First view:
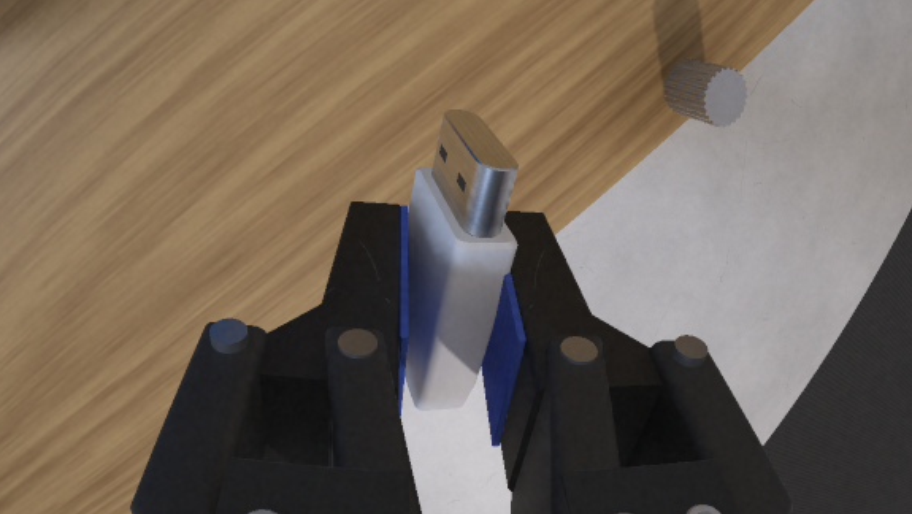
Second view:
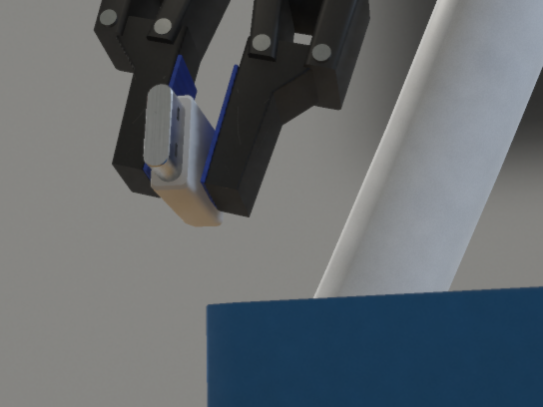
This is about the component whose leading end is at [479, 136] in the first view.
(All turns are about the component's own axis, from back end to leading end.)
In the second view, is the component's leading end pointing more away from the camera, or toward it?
toward
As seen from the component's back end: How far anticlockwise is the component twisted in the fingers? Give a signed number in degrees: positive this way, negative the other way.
-13
